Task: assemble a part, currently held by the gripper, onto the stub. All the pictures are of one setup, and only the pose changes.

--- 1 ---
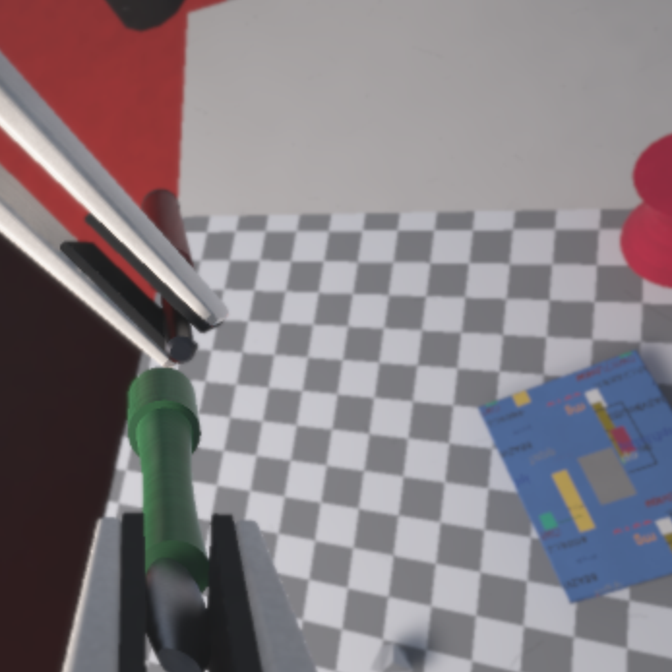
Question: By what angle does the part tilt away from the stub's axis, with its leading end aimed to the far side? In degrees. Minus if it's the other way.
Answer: -0.7
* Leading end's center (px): (161, 396)

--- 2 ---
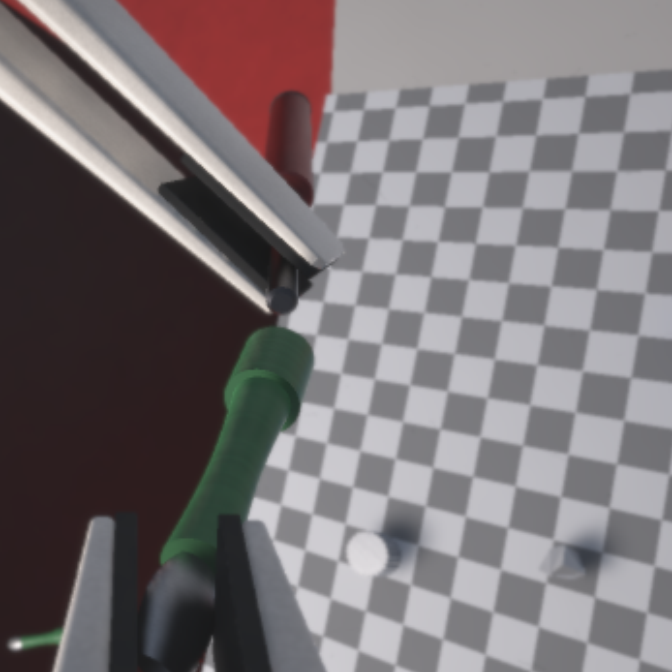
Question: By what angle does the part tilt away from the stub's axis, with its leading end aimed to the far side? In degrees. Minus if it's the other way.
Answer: -1.4
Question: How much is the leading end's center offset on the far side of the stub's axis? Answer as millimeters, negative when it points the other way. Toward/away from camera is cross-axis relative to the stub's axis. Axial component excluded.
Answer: -0.1
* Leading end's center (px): (279, 356)

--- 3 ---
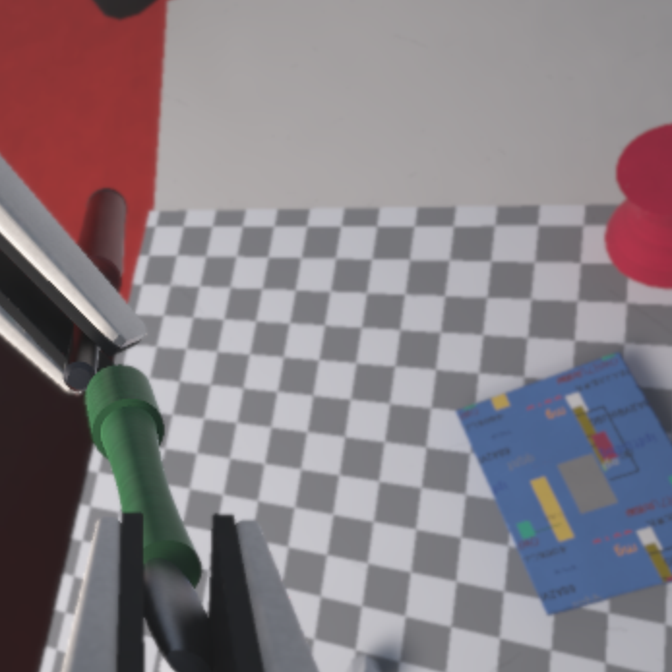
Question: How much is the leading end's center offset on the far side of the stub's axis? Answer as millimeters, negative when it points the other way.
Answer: 0.5
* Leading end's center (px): (118, 394)

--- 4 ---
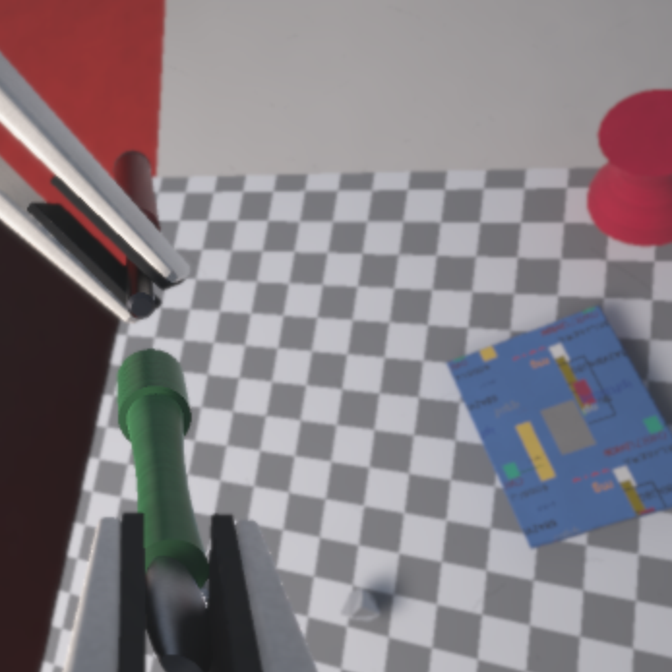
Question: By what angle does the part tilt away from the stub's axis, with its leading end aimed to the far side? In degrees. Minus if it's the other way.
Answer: -1.9
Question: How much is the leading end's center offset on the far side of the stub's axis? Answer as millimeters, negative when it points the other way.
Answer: 1.1
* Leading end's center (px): (150, 378)

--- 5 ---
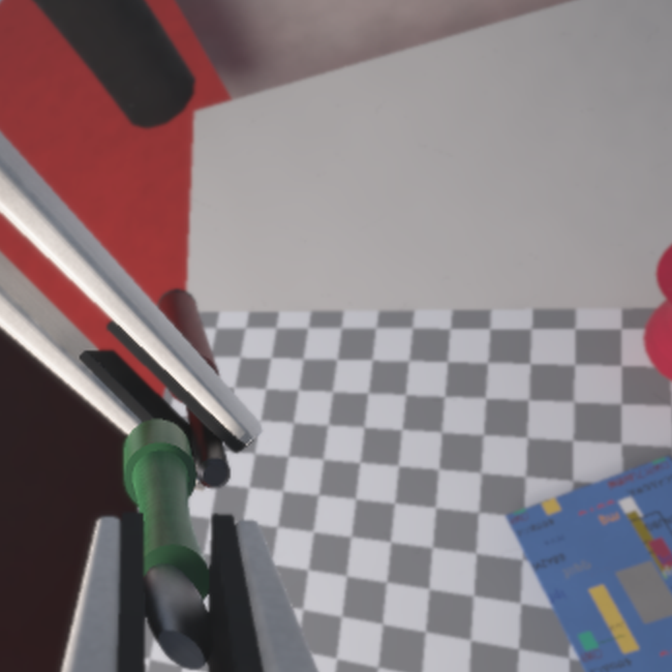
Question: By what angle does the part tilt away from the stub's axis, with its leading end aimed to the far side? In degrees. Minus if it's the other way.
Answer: 3.5
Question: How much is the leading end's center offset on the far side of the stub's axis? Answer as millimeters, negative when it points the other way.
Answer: -6.1
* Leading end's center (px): (157, 450)

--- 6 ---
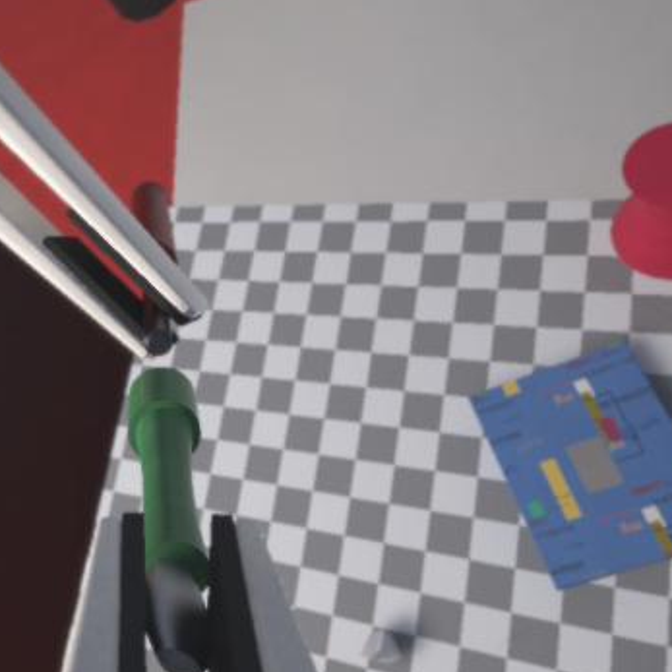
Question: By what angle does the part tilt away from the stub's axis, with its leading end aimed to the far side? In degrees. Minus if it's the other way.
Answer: 0.0
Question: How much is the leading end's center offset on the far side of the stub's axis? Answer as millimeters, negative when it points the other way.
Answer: 0.0
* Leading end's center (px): (161, 396)
